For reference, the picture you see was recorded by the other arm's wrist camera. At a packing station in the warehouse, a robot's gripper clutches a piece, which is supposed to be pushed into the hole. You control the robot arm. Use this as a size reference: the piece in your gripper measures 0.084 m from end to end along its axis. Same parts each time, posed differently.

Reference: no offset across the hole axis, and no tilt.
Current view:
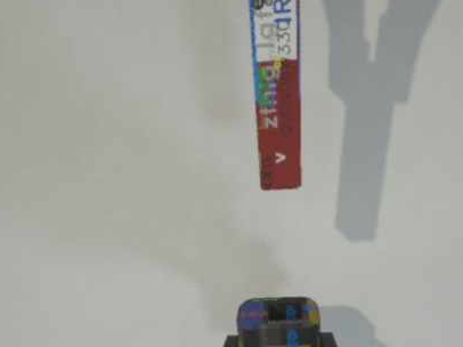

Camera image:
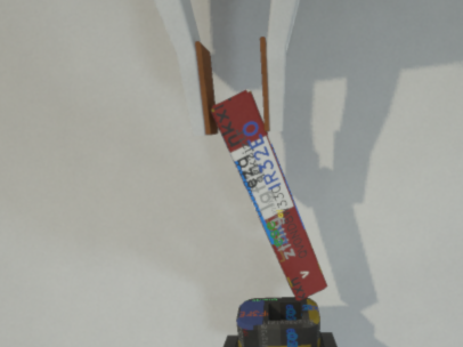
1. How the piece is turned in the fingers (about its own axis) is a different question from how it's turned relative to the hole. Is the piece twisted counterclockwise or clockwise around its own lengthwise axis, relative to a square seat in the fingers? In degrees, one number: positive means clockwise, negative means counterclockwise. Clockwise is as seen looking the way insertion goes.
-11
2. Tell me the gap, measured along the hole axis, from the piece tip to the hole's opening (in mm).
9

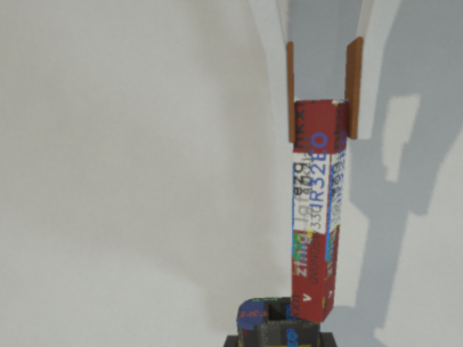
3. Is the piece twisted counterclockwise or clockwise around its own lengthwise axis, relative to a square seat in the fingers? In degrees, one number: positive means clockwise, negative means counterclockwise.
26
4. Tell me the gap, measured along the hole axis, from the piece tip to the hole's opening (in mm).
2

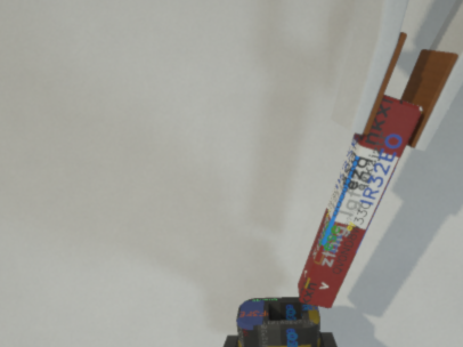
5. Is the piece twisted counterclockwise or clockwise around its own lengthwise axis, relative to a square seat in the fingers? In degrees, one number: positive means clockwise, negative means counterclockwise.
14
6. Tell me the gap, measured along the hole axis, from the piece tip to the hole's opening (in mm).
5

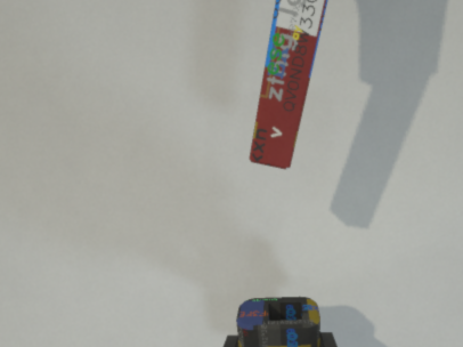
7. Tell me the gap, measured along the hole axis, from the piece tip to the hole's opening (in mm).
66

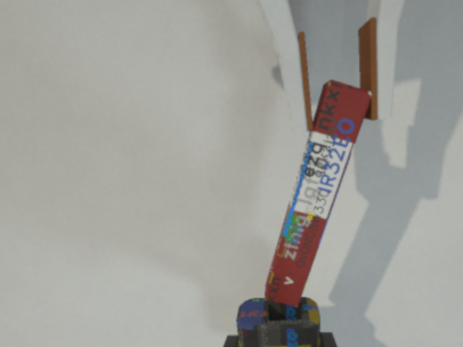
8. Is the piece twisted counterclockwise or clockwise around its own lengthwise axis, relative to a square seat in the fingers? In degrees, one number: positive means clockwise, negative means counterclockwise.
0
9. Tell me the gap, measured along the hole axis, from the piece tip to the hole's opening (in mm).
9

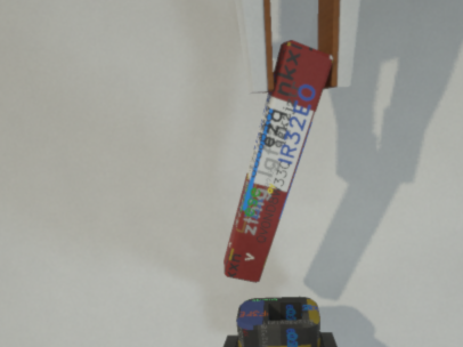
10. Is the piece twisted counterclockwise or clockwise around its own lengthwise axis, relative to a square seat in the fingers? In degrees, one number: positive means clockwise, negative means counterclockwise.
1
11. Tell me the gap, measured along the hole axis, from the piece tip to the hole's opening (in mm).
22

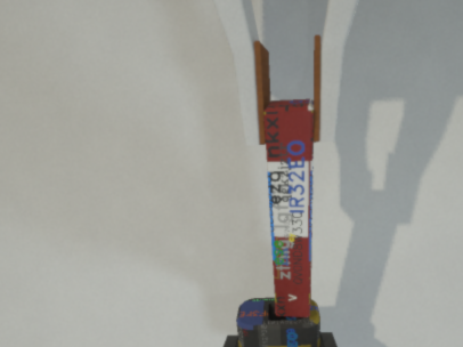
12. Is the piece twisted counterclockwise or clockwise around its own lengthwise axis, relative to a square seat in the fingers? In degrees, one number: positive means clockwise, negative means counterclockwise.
0
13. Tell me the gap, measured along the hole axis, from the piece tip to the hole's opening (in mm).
2
